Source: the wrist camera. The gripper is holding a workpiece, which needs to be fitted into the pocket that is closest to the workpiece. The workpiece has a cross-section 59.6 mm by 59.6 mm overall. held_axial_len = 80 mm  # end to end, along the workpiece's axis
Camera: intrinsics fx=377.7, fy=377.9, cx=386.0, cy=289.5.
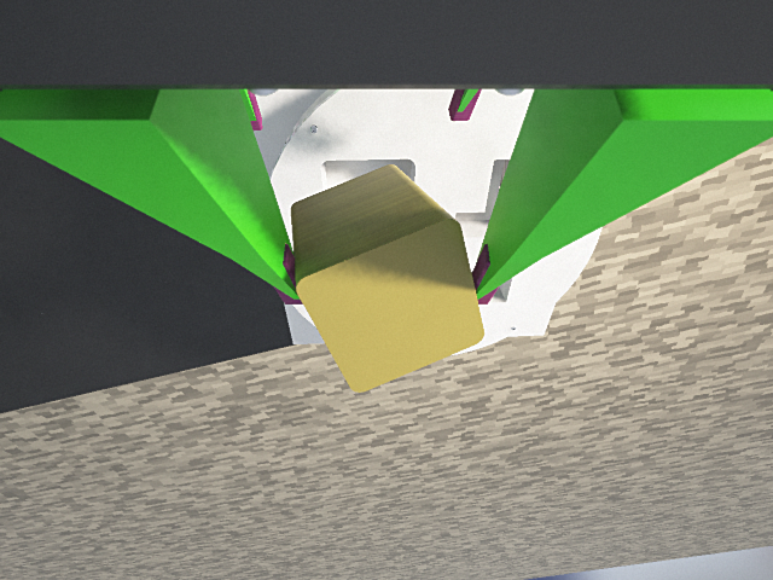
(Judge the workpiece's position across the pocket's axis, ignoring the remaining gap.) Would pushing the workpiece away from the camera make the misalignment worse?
No
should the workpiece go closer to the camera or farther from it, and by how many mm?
farther from the camera, 10.5 mm
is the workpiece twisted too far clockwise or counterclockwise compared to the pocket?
counterclockwise
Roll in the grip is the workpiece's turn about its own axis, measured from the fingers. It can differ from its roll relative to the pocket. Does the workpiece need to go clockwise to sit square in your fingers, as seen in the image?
Yes
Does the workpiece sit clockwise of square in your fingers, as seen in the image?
No
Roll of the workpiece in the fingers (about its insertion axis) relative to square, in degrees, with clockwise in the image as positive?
-18.1°
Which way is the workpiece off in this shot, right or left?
It's off to the left.
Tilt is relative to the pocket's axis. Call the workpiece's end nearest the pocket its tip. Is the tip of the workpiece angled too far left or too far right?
Too far left
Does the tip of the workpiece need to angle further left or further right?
Further right
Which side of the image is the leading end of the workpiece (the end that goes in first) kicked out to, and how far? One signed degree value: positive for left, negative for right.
10.7°
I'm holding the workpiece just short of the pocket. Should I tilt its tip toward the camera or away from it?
Toward the camera.
